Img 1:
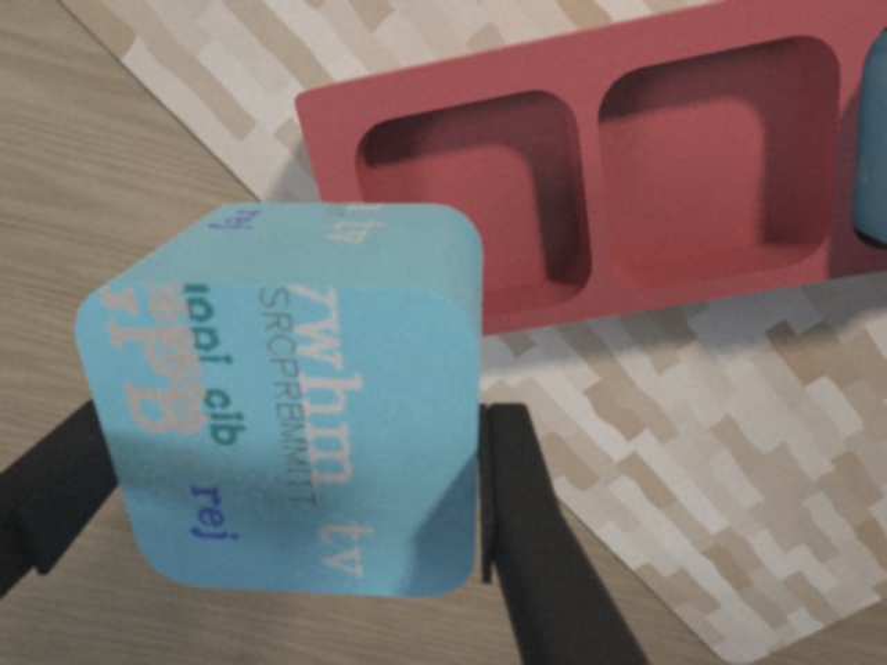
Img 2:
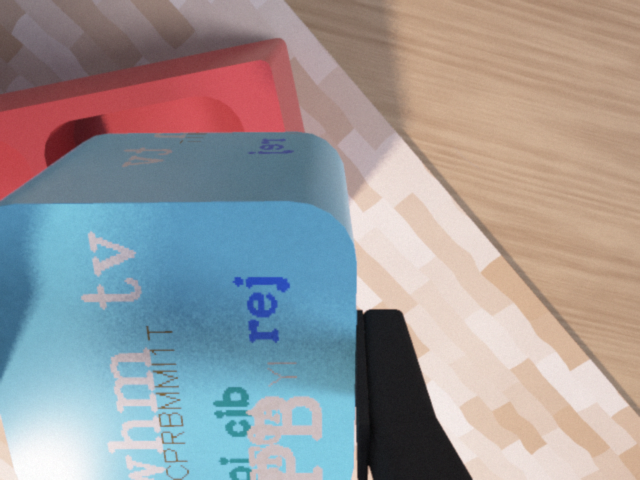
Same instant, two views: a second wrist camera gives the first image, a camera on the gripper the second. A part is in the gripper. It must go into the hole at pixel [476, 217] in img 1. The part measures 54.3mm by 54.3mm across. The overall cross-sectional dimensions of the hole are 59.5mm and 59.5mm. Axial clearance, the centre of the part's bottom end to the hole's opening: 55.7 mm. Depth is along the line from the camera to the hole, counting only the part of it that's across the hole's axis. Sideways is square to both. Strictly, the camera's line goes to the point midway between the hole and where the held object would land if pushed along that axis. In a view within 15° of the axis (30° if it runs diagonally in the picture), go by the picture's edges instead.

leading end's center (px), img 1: (346, 335)
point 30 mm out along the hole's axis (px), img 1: (478, 250)
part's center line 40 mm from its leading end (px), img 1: (289, 459)
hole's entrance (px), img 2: (162, 206)
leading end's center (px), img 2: (214, 261)
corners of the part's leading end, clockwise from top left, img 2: (61, 133), (345, 131), (344, 369), (103, 371)
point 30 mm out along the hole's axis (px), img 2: (131, 250)
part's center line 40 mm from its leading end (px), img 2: (172, 374)
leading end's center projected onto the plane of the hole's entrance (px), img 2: (250, 175)
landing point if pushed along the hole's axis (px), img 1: (380, 252)
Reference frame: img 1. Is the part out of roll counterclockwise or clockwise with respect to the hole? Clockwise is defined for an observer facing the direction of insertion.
clockwise
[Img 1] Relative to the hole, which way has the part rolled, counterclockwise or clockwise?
clockwise
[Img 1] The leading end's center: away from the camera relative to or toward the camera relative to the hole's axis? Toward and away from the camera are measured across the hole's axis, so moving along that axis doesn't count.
away
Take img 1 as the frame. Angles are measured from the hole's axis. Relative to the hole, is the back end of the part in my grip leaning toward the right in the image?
No
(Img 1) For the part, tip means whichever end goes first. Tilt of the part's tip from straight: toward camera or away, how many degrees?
Toward, 2°
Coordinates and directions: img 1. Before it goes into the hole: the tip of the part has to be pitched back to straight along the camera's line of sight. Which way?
Away from the lens
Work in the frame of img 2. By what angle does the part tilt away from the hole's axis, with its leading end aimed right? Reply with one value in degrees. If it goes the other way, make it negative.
-1
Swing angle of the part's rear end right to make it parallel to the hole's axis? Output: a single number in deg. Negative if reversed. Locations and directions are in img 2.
-1
